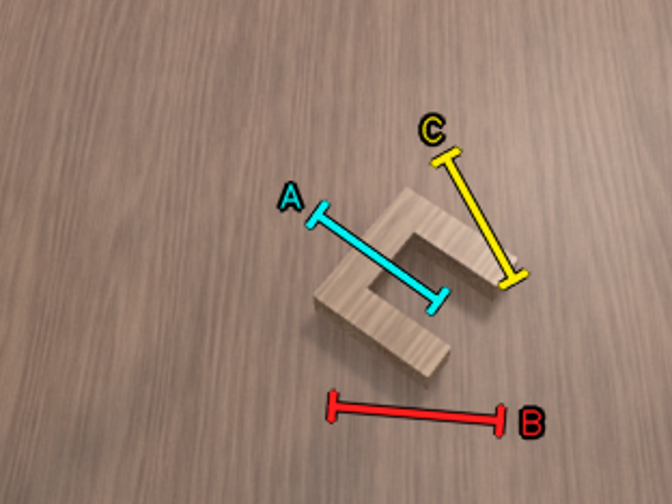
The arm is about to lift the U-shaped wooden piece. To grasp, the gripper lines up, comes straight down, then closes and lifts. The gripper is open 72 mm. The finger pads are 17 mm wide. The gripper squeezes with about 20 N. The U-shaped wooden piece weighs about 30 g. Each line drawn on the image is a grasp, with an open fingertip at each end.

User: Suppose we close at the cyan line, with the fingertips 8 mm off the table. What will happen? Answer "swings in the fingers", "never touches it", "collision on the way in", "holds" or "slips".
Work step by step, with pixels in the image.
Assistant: Open fingertips: (317, 214) and (438, 301)
Way in: clear.
The fingers overlap it by 10 mm from their tips.
Width at the pads: 17 mm
Once gripped, the pads press on it head-on.
Weight: about 30 g
Center of mass: (406, 278), 19 mm horizontally from the middle of where it's gripped
The pads can hold that.
Answer: holds
